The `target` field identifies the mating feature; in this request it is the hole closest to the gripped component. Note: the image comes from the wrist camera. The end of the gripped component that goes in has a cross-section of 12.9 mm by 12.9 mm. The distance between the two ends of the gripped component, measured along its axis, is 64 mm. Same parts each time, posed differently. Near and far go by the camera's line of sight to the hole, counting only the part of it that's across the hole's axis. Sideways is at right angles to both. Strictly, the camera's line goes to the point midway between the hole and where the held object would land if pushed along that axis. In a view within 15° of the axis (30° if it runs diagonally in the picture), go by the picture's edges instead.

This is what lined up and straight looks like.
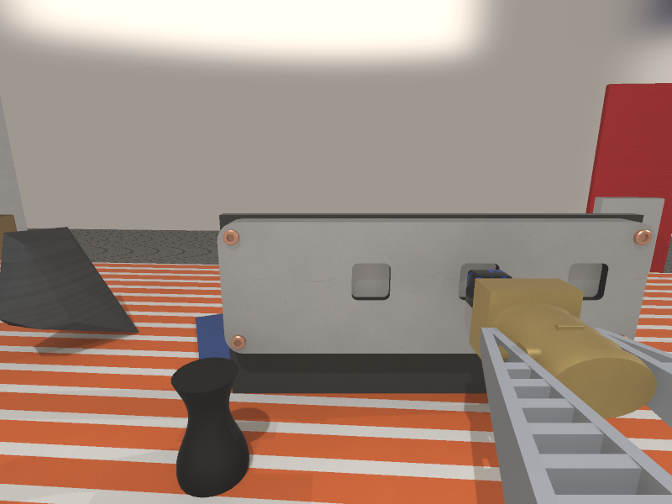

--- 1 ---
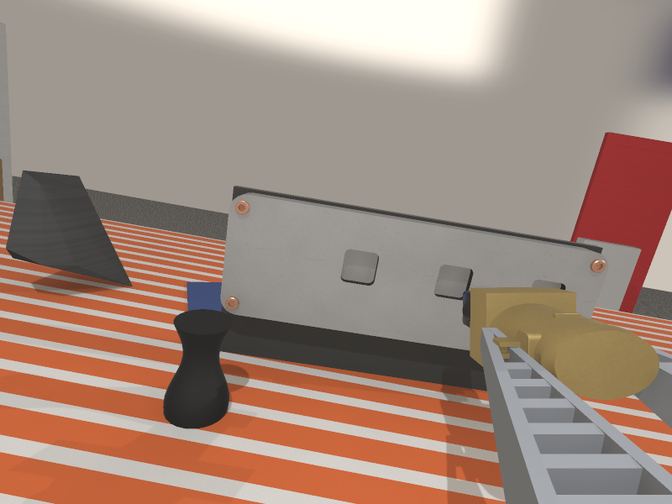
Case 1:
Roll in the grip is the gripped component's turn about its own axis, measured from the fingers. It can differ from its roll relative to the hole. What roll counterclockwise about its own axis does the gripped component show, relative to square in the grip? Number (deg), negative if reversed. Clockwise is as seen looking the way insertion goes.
0

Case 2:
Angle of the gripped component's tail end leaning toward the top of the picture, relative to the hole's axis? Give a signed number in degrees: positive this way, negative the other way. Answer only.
+12

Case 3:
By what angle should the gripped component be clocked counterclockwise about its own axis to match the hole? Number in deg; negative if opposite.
-9

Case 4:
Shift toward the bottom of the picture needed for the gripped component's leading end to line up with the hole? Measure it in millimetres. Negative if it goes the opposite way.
-2.0

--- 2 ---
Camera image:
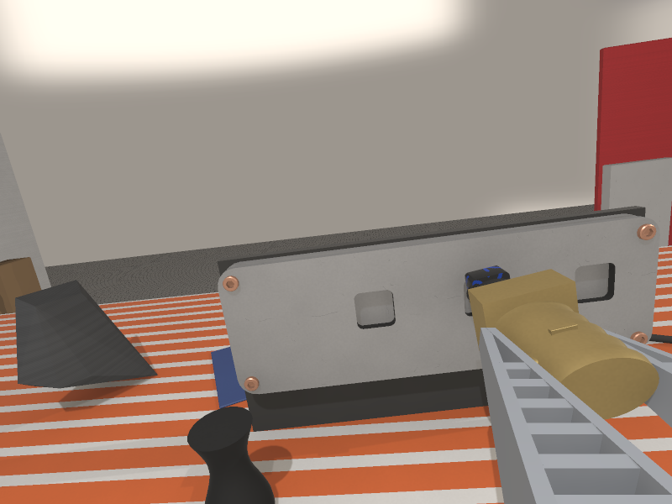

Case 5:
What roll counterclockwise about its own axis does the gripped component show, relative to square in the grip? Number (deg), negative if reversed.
+15

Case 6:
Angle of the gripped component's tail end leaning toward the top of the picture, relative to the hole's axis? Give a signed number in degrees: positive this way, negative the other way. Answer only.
-1

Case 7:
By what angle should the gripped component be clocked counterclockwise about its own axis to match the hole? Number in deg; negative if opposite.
-8

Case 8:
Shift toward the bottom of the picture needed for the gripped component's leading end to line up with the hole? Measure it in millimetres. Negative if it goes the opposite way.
+5.2

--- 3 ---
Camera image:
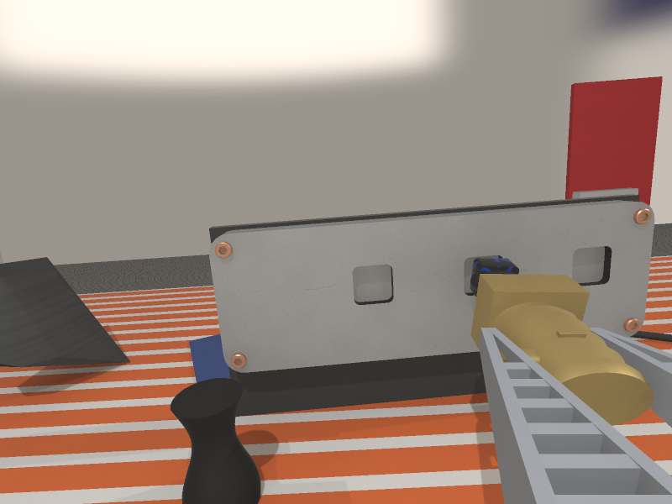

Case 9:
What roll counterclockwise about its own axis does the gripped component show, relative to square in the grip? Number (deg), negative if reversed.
0

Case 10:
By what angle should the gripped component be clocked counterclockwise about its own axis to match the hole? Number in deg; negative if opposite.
+4

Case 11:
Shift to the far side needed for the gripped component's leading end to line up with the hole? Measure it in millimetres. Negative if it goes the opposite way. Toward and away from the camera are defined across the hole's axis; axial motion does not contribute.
-0.6

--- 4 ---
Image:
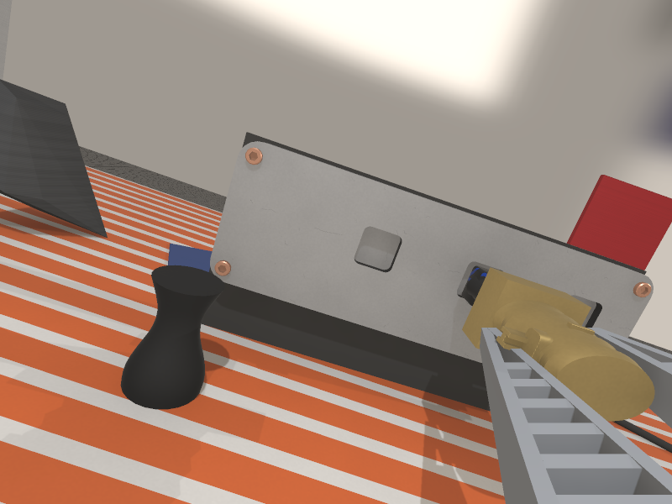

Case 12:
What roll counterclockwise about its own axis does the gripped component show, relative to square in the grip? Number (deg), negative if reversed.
-19

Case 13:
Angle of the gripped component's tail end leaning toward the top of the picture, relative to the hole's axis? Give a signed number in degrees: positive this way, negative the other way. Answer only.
0

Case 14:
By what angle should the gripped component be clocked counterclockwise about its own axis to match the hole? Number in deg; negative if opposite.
0

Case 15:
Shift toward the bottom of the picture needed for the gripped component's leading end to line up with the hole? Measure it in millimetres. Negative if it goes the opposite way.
+0.2

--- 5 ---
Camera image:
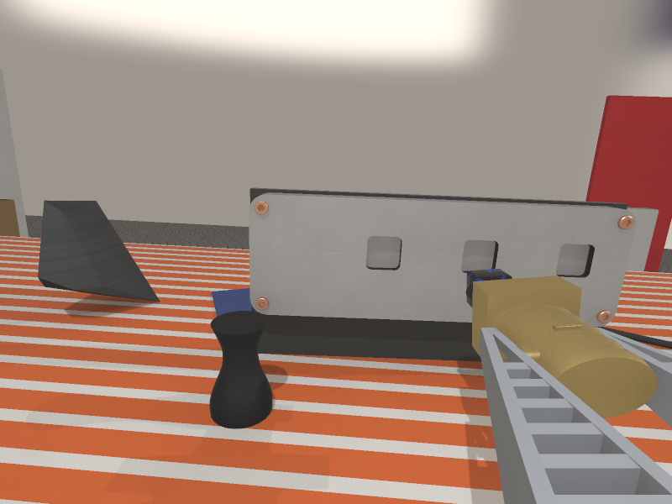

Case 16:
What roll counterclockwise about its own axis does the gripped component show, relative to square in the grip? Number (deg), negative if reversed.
+4

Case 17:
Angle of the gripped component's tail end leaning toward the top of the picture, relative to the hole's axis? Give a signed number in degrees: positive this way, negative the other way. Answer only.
0

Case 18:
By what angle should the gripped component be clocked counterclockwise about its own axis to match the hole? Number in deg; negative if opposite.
-7

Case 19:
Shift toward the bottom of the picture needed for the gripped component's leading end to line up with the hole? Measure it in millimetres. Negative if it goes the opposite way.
-4.8

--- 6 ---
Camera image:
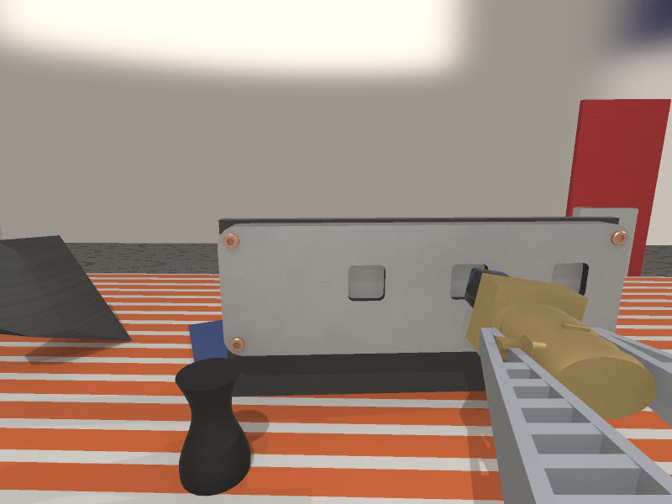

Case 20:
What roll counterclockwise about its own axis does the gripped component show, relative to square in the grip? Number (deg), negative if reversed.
-9

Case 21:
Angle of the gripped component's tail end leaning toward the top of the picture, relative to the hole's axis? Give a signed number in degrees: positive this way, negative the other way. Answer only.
-2

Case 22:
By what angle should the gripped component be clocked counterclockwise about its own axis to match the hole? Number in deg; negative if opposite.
+9

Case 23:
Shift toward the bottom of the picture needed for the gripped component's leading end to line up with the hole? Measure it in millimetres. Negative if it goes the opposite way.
+1.9

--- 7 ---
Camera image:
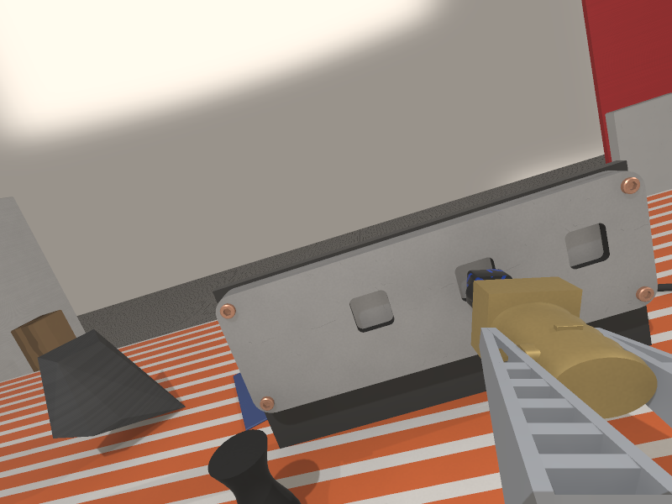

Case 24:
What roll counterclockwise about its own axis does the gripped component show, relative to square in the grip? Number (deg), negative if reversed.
+3

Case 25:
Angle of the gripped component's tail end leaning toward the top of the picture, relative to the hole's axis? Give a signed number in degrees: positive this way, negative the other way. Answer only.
0

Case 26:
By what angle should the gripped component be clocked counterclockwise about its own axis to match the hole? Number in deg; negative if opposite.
+15

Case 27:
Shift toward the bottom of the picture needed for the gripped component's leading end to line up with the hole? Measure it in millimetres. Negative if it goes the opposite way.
-1.7
